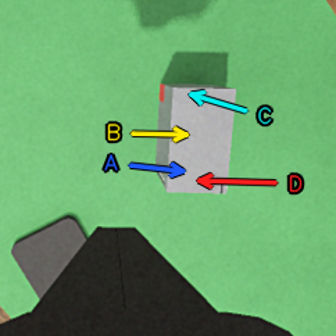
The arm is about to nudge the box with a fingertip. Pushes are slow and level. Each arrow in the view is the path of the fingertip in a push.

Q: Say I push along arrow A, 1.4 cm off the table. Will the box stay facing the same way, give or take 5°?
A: No.
